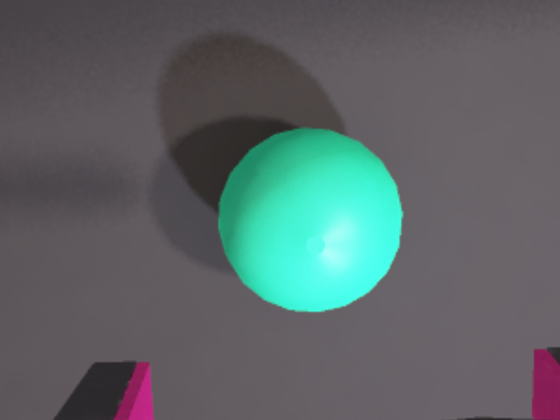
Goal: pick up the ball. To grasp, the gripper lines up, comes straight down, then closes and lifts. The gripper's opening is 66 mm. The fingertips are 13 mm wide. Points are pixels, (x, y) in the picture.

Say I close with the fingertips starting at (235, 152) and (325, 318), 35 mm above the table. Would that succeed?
Yes
